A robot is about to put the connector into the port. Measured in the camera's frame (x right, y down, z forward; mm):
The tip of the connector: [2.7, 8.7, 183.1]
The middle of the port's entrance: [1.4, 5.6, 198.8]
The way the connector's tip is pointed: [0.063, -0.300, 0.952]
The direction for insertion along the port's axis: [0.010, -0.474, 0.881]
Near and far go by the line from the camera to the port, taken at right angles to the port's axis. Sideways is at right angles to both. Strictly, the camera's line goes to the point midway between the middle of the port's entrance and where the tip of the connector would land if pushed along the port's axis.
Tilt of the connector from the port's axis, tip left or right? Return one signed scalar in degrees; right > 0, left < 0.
3
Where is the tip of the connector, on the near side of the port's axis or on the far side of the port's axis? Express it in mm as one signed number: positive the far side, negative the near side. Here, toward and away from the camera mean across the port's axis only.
-5
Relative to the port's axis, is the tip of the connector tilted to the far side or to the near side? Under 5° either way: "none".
far side
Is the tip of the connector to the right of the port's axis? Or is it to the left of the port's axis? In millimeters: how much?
right, 1 mm
